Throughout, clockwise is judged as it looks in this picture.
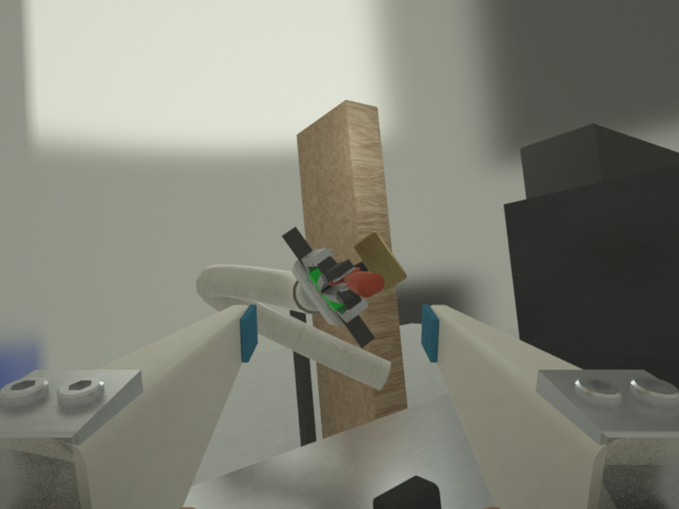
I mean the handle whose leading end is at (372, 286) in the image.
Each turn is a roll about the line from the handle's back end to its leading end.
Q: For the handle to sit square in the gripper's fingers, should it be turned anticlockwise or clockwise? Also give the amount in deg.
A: 6° anticlockwise
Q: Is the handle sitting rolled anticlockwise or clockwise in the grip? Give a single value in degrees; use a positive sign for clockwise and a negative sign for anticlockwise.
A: +6
